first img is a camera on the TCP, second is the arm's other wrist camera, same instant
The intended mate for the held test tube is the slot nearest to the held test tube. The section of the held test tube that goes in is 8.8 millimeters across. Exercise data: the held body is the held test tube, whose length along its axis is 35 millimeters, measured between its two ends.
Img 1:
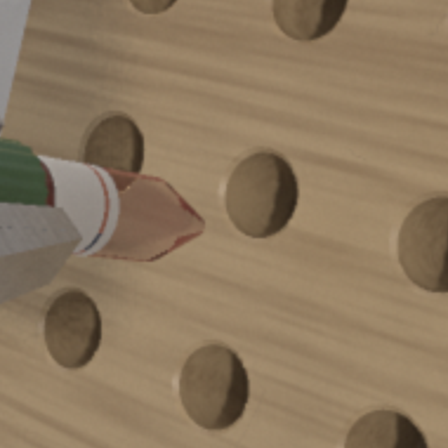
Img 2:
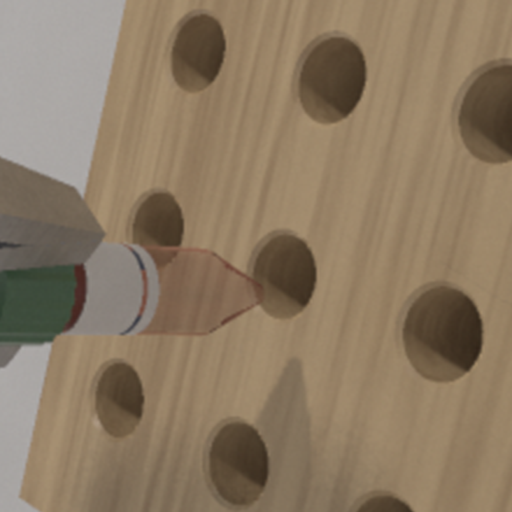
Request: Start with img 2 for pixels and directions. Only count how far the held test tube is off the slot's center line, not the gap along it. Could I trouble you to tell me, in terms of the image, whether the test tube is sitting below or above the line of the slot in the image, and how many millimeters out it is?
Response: Below, 2.1 mm

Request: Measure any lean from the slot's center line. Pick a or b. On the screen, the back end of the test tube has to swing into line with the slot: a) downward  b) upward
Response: b

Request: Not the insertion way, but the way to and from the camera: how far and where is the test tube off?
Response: 4.0 mm too close to the camera

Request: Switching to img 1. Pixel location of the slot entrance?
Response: [257, 194]

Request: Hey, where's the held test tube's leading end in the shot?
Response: [197, 226]

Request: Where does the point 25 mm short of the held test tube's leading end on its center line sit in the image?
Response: [26, 201]

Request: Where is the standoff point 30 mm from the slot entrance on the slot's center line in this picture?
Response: [70, 164]

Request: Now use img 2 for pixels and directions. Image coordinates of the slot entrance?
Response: [280, 276]

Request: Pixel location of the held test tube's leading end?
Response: [256, 294]

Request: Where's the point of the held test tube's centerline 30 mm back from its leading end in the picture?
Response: [20, 286]

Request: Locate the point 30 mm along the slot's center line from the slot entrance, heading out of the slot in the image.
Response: [62, 257]

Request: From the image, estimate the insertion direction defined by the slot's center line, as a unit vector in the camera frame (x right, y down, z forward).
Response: [0.82, 0.06, 0.57]

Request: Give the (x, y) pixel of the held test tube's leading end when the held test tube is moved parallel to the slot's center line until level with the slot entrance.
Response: [306, 298]

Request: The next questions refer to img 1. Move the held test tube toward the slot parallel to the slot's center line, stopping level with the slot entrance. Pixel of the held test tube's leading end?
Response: [239, 231]

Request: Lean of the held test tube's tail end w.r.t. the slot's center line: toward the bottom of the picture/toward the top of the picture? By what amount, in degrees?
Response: 0°

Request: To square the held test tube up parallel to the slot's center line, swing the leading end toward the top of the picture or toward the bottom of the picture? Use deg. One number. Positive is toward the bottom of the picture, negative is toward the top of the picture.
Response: 0
